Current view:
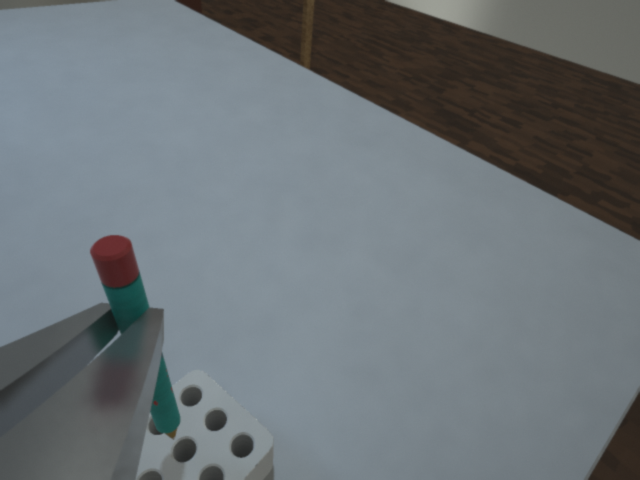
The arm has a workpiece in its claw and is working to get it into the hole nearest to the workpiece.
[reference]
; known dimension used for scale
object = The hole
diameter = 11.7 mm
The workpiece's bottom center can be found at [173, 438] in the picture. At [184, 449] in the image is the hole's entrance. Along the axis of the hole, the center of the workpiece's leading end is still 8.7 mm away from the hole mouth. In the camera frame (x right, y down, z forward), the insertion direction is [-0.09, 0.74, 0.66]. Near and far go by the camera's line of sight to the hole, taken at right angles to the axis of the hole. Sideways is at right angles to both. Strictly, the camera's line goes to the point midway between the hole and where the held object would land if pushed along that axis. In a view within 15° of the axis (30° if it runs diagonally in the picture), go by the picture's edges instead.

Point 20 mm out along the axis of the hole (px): [178, 432]
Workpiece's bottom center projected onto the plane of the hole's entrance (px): [176, 445]
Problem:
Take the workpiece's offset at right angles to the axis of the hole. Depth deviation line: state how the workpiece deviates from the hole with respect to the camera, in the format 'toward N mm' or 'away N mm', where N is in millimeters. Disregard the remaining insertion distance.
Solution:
away 3.7 mm
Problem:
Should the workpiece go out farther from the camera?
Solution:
No
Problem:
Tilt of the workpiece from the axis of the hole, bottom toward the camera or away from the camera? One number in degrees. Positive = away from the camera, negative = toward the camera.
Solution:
0
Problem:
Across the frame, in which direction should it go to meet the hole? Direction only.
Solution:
right
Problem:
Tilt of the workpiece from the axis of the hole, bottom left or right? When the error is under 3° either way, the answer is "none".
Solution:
none
